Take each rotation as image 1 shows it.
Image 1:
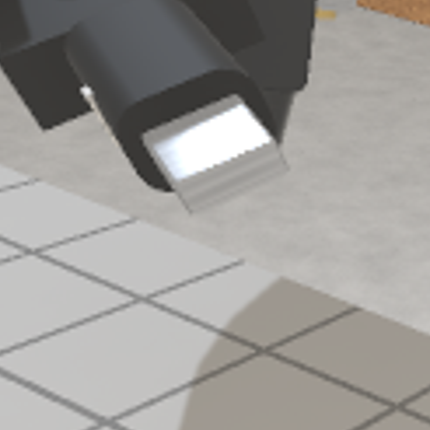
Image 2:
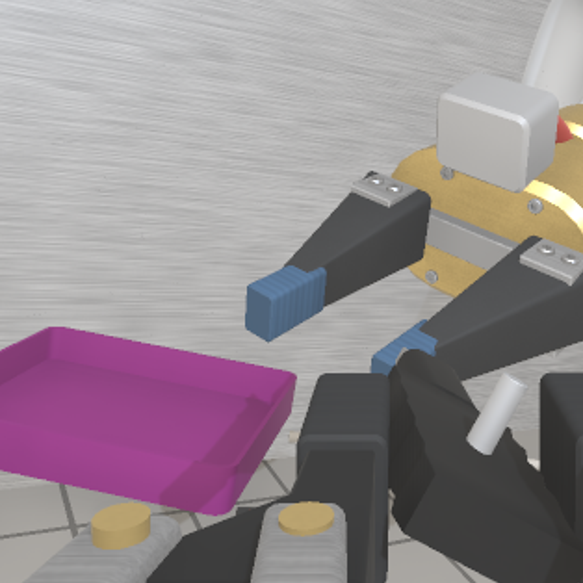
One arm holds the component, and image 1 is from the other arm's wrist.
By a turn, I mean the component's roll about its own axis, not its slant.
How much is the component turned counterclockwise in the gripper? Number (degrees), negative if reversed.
30.2

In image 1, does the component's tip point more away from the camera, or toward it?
Toward

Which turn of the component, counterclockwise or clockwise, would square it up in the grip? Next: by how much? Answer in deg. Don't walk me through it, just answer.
30.2 degrees clockwise
